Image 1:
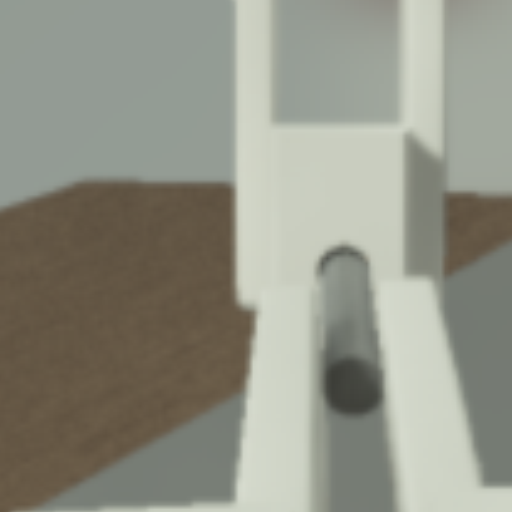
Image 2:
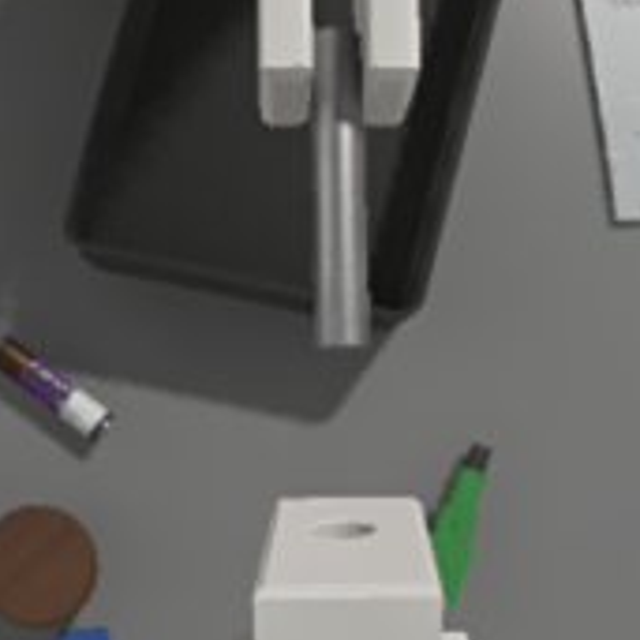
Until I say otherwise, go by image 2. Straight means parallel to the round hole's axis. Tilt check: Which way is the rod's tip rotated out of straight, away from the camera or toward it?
The tip is rotated 12.7° toward the camera.
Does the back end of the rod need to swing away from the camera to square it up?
No
